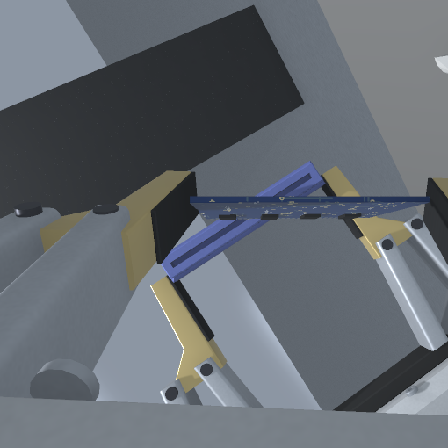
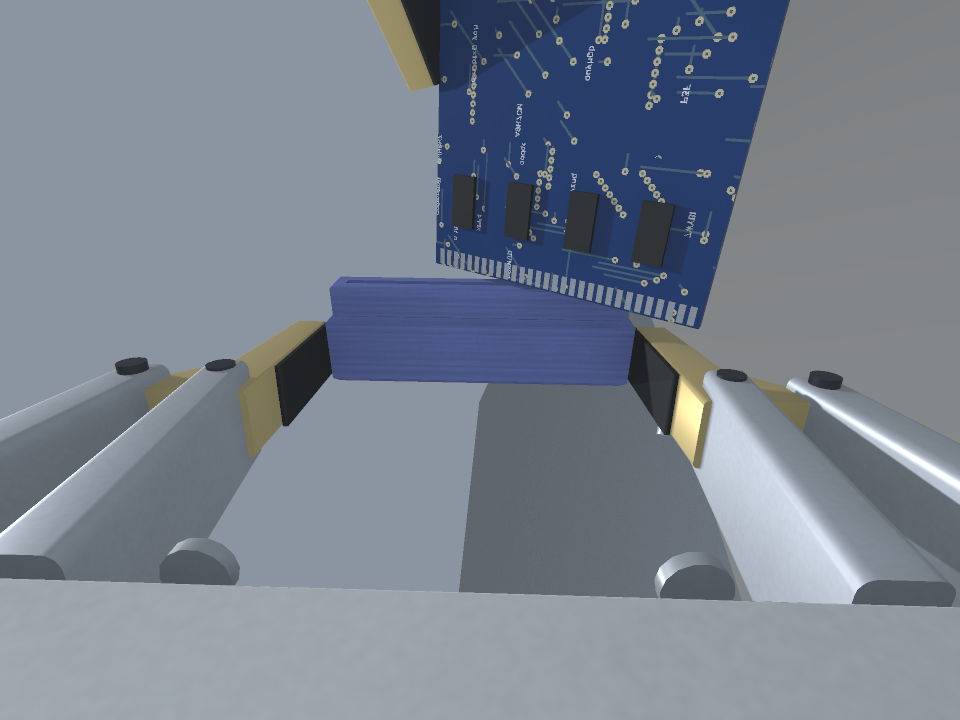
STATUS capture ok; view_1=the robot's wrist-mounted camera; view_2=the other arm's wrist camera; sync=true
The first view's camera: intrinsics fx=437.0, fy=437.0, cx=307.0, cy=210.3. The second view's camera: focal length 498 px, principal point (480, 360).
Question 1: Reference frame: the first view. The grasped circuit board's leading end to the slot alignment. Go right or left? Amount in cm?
Left, 1.8 cm
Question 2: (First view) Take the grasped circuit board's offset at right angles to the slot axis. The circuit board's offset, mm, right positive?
18 mm
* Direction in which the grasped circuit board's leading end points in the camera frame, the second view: [-0.06, 0.90, 0.44]
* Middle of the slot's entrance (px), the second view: (480, 283)
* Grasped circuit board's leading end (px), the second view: (550, 291)
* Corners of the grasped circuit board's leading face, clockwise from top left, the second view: (439, 264), (443, 262), (694, 325), (692, 328)
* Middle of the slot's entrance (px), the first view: (242, 219)
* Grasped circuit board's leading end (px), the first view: (289, 216)
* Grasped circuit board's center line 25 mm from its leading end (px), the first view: (298, 210)
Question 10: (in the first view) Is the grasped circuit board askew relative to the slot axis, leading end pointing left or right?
Left
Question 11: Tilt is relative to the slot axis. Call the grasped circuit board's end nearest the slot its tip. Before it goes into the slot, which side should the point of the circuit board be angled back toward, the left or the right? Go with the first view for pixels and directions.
It should be angled back toward the right.
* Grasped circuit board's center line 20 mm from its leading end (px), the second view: (562, 193)
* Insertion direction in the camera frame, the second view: [-0.01, 0.90, 0.44]
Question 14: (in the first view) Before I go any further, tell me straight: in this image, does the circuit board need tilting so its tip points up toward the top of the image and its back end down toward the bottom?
Yes
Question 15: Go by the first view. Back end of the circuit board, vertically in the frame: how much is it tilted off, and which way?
2°, up
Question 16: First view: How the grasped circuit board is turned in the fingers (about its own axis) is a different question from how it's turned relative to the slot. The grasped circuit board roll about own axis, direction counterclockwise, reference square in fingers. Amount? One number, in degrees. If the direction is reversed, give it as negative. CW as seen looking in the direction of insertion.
3
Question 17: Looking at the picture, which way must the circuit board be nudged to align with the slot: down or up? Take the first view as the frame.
Down
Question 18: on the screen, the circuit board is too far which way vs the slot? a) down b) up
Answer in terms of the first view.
b
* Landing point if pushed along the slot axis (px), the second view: (549, 297)
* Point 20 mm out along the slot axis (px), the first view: (241, 216)
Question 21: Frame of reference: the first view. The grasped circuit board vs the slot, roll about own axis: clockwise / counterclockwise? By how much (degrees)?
Clockwise, 33°
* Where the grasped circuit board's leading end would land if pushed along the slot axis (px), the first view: (289, 216)
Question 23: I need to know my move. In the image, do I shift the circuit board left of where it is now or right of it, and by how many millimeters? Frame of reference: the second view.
Left of it, 16 mm
